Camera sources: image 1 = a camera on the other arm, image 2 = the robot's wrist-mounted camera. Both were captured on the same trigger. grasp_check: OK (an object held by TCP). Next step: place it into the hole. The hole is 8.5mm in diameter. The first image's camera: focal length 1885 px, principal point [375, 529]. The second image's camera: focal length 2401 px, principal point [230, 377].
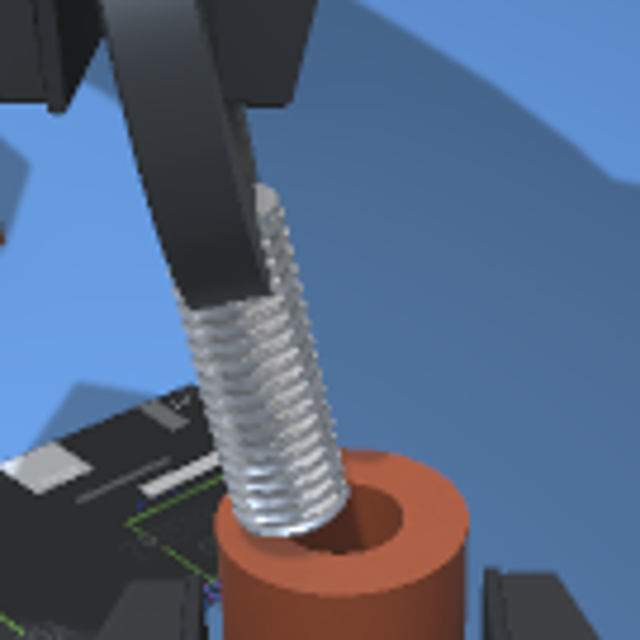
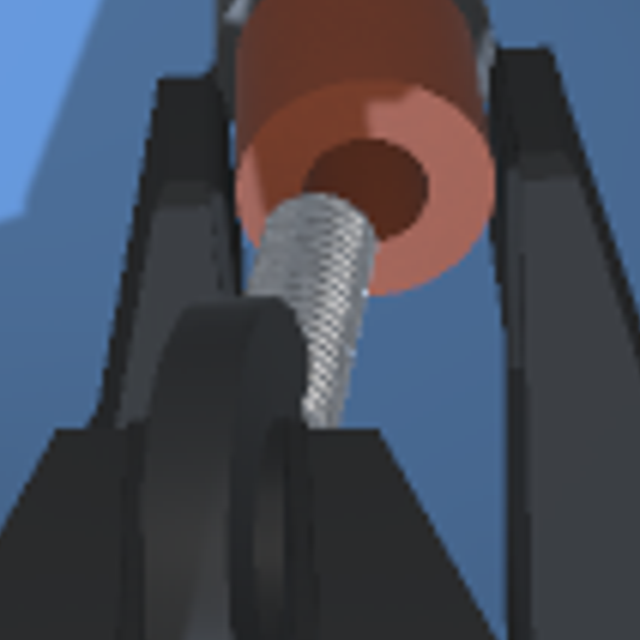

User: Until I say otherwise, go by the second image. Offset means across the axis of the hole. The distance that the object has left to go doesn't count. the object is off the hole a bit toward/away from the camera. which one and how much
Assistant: away, 1.9 mm
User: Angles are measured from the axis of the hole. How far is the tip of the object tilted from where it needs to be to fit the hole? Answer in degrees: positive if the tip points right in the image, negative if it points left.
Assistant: +10°
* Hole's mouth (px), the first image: [342, 517]
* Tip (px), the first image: [292, 505]
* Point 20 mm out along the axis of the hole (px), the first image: [336, 259]
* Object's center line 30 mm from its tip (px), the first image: [187, 89]
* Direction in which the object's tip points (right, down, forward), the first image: [0.18, 0.81, 0.56]
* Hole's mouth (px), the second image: [365, 191]
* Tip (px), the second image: [319, 240]
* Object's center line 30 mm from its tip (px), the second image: [247, 531]
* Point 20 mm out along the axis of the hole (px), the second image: [382, 374]
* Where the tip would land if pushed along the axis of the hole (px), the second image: [318, 219]
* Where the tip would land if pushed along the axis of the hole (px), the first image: [293, 535]
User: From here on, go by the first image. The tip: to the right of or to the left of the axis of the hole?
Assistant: Left
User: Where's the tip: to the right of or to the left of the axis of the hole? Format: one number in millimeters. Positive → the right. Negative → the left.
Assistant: -3.4
